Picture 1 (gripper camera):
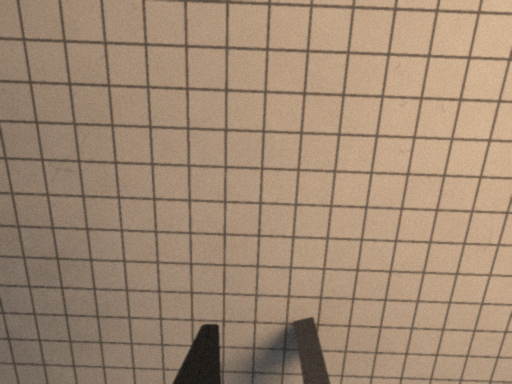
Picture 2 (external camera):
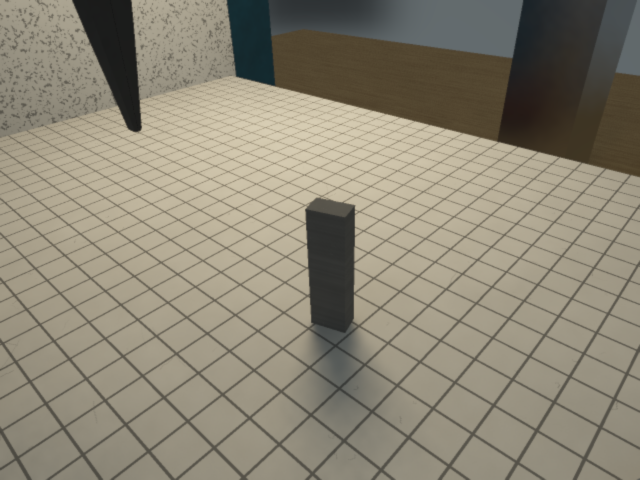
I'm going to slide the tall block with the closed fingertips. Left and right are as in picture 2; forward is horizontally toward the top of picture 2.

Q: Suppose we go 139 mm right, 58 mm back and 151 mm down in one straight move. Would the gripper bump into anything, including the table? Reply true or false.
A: true
